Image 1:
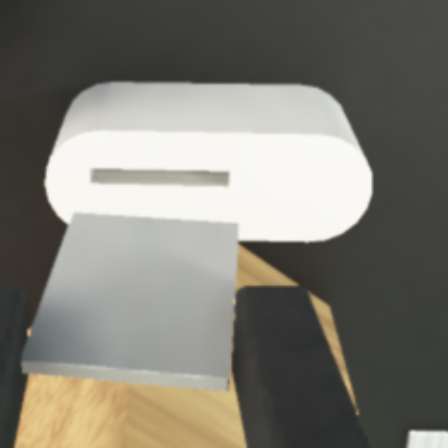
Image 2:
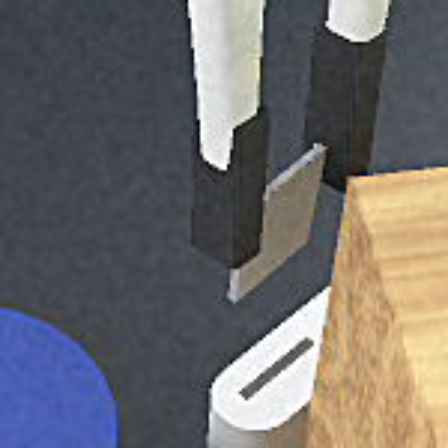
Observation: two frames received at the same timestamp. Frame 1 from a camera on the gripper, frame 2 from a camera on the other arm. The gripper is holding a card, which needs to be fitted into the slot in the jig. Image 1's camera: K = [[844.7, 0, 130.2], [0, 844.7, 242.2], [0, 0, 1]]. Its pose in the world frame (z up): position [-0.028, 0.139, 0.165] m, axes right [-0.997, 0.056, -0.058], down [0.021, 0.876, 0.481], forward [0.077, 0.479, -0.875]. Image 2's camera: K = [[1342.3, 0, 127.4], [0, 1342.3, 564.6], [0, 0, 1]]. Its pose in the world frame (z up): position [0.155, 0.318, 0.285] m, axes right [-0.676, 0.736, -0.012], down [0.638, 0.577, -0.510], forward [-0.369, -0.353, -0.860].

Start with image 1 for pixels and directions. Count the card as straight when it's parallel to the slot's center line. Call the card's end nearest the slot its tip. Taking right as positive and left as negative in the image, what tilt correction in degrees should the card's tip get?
-4°
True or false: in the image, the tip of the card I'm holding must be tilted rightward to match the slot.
False
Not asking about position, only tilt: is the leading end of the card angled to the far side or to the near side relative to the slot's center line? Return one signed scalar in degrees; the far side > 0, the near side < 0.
-6
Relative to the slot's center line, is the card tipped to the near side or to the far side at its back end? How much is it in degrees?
6° to the far side
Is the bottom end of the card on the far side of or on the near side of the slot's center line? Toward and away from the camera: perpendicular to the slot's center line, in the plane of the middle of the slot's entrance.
Near side
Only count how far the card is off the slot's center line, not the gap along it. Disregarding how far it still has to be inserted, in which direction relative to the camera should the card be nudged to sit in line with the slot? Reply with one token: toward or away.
away
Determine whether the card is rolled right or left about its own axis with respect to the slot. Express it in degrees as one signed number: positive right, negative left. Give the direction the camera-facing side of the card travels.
0
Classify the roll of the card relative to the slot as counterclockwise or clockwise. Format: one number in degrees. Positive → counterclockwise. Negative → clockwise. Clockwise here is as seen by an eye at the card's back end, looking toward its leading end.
0
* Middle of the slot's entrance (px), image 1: x=159, y=177
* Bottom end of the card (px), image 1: x=155, y=222
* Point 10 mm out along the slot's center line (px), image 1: x=158, y=202
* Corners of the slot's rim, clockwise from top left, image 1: x=89, y=167, x=230, y=170, x=229, y=187, x=89, y=184
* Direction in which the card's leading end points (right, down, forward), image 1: [0.14, -0.57, 0.81]
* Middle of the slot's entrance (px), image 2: x=277, y=367
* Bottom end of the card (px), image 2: x=268, y=269
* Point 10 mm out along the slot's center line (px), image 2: x=280, y=341
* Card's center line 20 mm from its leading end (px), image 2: x=277, y=214
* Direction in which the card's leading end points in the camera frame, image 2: [0.00, 0.39, 0.92]
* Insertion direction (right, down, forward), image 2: [0.01, 0.51, 0.86]
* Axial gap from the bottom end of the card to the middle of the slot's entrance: 29.5 mm
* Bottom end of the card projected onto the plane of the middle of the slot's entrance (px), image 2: x=259, y=353
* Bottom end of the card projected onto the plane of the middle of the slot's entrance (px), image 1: x=161, y=144
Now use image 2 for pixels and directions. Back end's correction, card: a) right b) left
b
